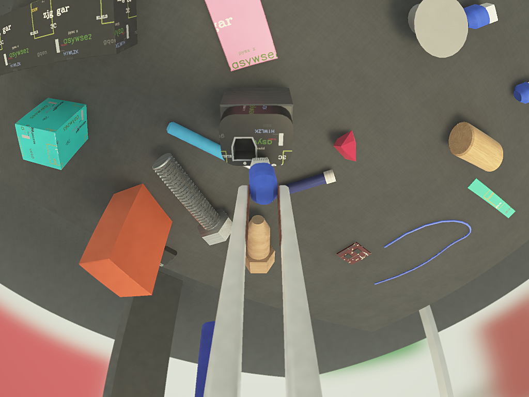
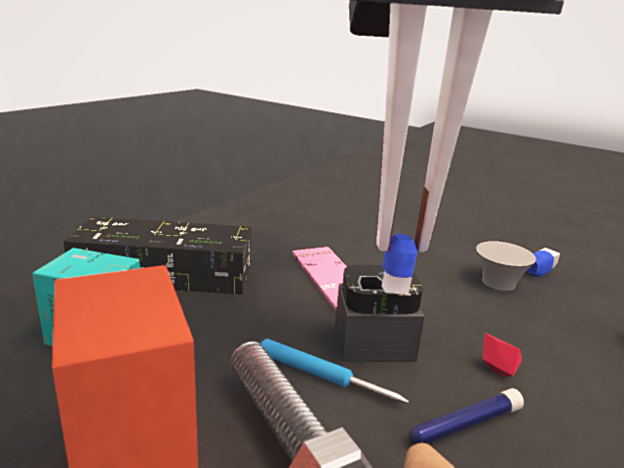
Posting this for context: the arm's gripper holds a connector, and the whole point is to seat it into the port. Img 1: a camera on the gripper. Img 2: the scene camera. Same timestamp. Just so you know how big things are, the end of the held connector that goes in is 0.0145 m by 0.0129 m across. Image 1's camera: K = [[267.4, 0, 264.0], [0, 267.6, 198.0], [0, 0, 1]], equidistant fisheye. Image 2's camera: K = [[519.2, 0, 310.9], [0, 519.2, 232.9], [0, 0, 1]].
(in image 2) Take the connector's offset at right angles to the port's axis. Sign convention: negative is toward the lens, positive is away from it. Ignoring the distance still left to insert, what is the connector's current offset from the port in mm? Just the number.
-8.8
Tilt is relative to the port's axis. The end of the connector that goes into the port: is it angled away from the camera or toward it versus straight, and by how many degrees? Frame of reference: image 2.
Toward the camera, 8°
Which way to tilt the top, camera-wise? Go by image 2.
Toward the camera.
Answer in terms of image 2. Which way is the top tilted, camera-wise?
Away from the camera.
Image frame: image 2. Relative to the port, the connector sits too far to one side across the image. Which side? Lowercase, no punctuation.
right
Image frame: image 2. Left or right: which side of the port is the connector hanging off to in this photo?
right
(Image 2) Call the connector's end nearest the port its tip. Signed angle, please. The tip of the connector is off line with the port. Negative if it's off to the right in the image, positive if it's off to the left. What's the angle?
3°
